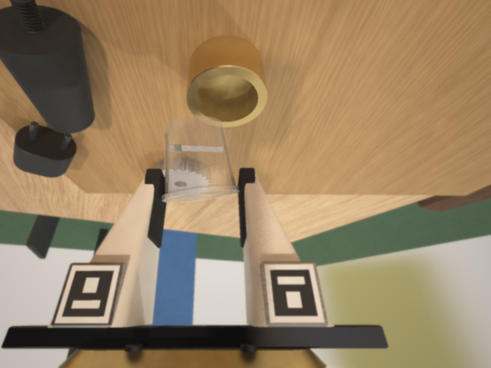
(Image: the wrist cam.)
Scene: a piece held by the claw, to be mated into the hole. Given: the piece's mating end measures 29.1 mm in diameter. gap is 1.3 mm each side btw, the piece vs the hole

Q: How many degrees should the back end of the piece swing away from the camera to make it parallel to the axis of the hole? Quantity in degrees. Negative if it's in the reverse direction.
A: -17.4
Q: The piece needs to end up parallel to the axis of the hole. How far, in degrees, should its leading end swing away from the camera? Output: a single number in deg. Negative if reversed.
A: 17.4
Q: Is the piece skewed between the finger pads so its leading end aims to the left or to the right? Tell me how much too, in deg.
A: left, 7.0°
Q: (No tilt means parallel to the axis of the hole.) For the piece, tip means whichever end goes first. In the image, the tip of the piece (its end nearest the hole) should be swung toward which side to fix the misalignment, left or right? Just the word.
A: right
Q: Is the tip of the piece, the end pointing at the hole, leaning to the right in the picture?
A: No
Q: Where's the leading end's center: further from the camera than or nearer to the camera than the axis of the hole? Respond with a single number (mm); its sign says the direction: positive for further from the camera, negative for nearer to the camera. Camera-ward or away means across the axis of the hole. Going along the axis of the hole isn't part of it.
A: 6
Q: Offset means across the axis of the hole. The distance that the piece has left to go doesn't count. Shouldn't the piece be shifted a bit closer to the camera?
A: Yes
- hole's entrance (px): [226, 101]
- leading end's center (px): [194, 128]
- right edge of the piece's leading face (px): [222, 125]
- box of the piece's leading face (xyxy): [164, 115, 222, 138]
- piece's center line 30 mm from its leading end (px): [200, 187]
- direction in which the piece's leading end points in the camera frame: [-0.13, -0.96, 0.23]
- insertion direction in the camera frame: [0.00, -0.85, 0.52]
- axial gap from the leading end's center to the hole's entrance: 13 mm
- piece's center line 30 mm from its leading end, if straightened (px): [190, 182]
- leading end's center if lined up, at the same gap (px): [227, 121]
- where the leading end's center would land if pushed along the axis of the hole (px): [195, 109]
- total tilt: 19.2°
